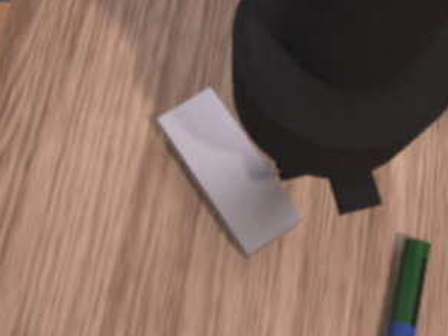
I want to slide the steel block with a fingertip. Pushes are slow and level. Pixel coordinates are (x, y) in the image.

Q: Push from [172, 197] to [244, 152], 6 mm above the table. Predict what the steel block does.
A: It slides, and turns clockwise by about 45° (seen from above).

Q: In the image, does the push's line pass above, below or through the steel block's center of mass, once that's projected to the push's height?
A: Above it
